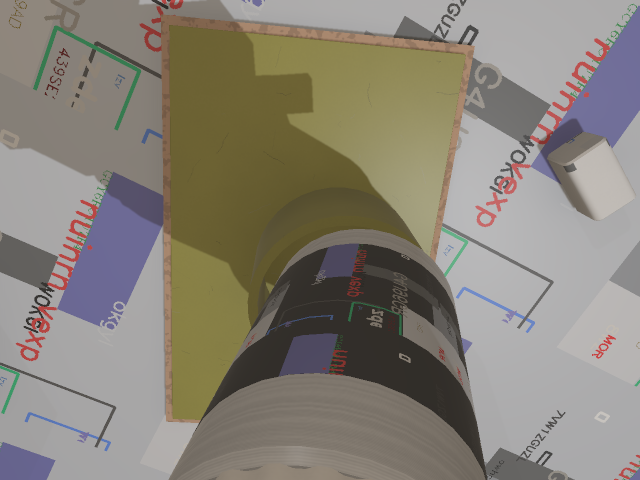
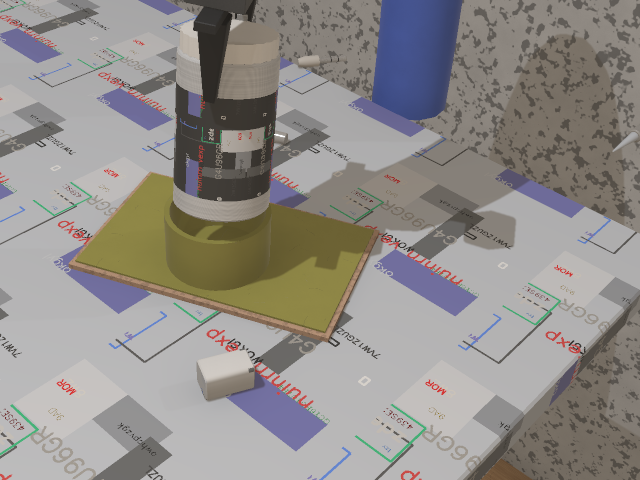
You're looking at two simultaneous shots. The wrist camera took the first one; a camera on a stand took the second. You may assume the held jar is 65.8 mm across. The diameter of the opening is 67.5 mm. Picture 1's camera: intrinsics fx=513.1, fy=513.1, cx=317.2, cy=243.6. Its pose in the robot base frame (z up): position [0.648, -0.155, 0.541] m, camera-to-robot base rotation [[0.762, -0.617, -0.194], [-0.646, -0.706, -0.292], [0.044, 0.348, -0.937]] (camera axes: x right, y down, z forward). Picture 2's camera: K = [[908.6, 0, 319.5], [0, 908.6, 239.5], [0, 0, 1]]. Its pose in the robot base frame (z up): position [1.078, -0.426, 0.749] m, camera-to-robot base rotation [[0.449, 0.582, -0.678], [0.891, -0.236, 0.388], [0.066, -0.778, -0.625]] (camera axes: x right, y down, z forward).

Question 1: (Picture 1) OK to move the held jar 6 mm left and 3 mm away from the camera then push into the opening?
No. Swing the held jar's back end 11.6 degrees right, pivoting on its leading end. Then make that move, and guide it straight in.

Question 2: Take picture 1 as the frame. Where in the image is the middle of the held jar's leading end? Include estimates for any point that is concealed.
(362, 311)

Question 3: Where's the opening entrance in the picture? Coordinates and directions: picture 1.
(344, 307)

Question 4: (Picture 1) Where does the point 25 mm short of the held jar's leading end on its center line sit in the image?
(356, 348)

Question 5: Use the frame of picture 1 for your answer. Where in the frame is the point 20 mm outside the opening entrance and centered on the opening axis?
(349, 333)

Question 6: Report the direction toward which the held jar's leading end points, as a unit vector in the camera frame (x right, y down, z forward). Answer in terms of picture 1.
[0.16, -0.36, 0.92]

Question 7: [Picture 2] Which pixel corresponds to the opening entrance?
(217, 210)

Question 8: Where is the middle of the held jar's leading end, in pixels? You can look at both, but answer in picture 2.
(221, 202)

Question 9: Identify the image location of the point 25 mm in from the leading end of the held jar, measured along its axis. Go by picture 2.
(223, 168)

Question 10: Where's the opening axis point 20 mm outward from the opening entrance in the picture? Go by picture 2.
(217, 186)

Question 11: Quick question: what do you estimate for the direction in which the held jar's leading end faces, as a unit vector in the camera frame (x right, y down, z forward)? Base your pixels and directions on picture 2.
[-0.10, 0.89, 0.45]

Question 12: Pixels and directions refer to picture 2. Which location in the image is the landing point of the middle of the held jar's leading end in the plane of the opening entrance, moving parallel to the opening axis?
(221, 215)

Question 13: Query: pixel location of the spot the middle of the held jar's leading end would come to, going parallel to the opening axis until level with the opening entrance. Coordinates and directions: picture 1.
(358, 297)
